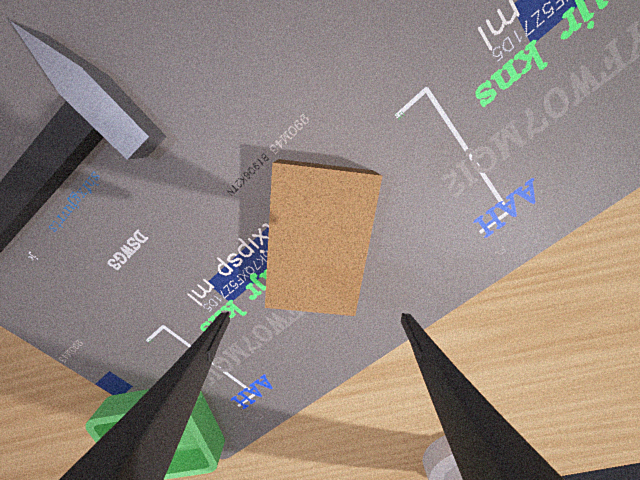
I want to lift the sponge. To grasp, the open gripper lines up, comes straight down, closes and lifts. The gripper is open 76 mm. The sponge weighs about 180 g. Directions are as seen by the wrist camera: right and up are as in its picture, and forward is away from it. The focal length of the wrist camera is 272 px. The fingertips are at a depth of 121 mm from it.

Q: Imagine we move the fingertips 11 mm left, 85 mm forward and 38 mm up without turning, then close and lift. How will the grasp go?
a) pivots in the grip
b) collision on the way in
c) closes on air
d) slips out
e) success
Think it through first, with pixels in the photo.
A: Open fingertips: (253, 233) and (353, 234)
Their height above the table: 11 mm
Way in: a finger hits the sponge at (358, 240).
Answer: b
